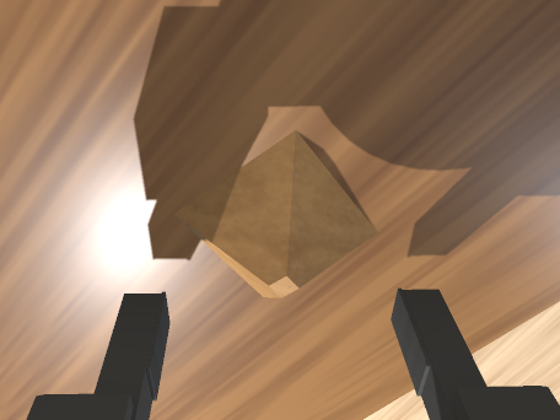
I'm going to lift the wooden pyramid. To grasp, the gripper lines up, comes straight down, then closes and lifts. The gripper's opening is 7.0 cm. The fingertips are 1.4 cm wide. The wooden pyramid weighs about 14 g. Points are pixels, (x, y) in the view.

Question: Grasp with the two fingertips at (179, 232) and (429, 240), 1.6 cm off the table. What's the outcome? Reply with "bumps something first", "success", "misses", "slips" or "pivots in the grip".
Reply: slips
